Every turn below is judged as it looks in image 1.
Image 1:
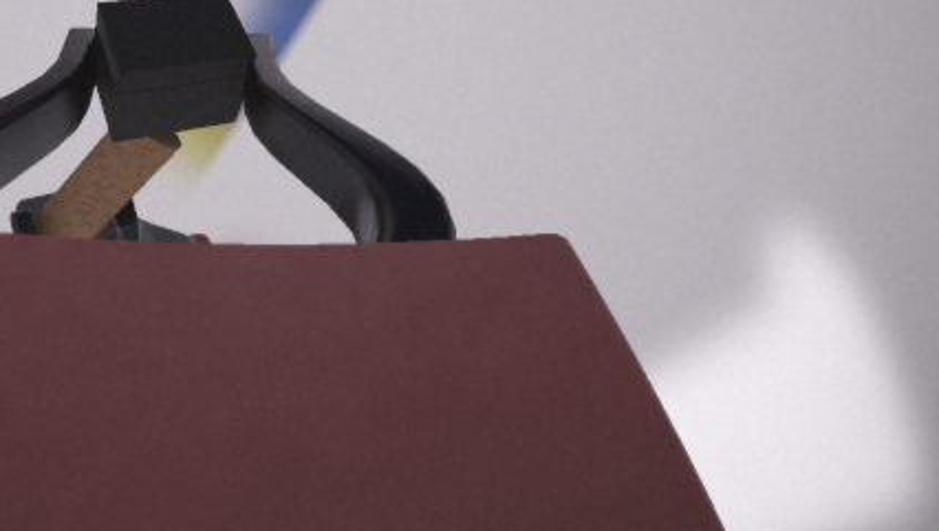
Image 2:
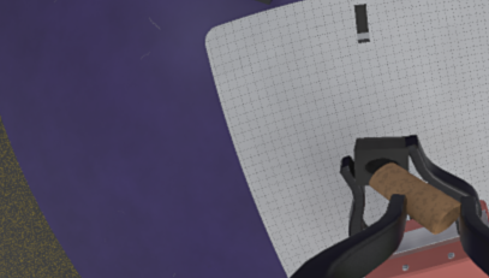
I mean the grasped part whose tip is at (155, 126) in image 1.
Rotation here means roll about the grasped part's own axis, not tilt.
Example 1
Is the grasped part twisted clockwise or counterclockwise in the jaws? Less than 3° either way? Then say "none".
clockwise
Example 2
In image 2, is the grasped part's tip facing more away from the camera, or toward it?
away
